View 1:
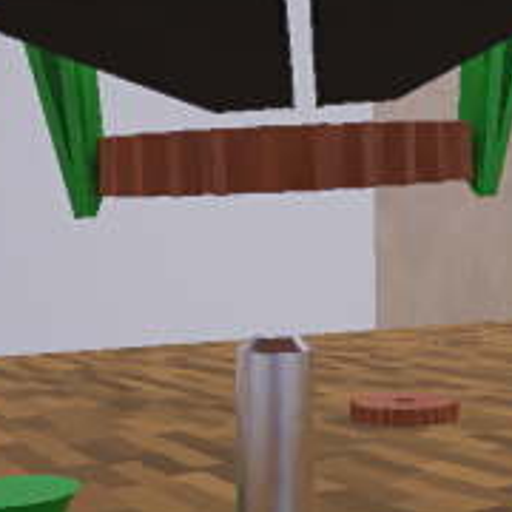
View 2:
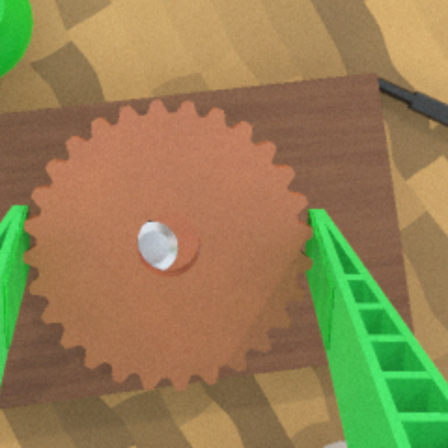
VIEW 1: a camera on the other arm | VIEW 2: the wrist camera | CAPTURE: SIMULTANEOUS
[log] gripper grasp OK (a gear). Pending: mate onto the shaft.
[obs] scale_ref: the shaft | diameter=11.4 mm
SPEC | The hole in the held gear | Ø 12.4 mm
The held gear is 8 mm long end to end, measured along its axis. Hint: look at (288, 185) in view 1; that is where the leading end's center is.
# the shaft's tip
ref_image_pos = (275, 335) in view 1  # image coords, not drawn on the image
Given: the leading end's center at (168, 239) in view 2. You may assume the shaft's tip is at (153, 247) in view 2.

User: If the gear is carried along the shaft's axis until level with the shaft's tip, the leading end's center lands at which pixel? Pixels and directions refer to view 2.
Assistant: (162, 237)
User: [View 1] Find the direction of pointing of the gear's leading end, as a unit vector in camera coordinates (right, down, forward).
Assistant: [0.05, 1.00, -0.02]
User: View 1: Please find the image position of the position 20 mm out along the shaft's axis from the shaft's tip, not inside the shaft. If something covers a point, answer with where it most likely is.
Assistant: (275, 200)
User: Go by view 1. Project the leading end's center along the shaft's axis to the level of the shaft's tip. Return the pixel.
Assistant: (288, 334)
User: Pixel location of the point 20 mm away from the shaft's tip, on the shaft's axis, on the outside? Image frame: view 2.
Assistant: (157, 249)
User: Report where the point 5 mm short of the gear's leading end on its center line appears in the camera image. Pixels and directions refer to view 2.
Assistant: (168, 242)
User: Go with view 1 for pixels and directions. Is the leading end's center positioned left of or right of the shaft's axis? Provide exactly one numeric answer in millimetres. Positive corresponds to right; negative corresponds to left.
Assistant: 2.0
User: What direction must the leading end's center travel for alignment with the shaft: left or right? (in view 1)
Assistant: Left
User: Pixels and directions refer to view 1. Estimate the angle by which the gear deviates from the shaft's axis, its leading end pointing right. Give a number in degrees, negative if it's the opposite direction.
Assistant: 2.5
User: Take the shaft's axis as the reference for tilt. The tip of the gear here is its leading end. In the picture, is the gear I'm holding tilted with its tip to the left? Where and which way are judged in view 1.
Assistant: No
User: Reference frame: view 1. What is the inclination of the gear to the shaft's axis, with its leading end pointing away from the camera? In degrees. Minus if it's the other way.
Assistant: 6.7
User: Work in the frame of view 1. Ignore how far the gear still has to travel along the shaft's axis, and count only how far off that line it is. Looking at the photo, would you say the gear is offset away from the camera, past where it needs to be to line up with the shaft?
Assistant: Yes
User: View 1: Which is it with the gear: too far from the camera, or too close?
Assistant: Too far from the camera, 2.3 mm.
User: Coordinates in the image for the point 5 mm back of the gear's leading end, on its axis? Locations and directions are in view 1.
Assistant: (287, 153)
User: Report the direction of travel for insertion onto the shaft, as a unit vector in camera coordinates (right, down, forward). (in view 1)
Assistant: [0.01, 0.99, -0.14]
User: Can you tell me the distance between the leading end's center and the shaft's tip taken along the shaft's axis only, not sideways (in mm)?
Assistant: 22.4 mm
